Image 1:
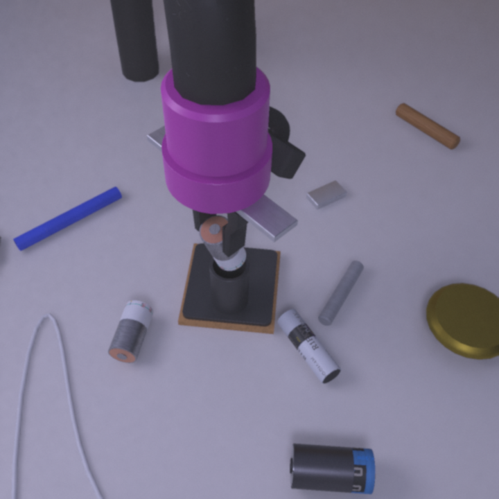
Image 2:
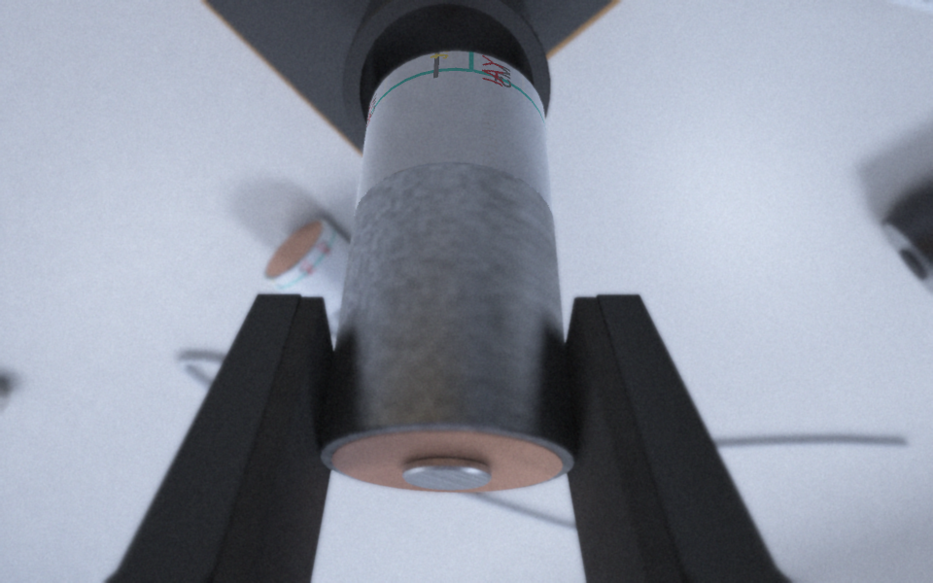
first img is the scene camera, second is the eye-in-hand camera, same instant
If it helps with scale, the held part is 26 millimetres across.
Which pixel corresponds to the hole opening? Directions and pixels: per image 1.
(229, 265)

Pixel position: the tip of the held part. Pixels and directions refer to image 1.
(231, 256)

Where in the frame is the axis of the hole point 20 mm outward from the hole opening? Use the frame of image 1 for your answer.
(229, 250)

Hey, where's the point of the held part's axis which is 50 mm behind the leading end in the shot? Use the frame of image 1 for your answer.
(215, 229)

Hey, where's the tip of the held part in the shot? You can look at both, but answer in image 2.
(456, 127)

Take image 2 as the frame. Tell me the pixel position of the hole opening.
(446, 99)

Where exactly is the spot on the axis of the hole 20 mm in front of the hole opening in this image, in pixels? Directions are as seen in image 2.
(446, 154)

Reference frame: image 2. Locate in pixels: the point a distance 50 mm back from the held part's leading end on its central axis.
(447, 467)

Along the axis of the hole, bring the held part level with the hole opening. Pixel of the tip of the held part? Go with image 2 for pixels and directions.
(455, 95)

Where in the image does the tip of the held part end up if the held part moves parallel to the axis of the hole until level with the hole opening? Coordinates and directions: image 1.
(231, 265)

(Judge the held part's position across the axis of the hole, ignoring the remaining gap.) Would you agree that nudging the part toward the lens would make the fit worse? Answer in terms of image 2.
Yes

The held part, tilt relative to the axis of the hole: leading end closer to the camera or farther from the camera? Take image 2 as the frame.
Closer

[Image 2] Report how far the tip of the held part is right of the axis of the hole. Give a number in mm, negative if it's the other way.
1.5

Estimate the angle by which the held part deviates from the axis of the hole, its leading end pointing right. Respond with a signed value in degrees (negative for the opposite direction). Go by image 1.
14.4

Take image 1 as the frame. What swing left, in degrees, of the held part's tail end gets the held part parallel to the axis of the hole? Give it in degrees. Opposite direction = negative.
-14.4
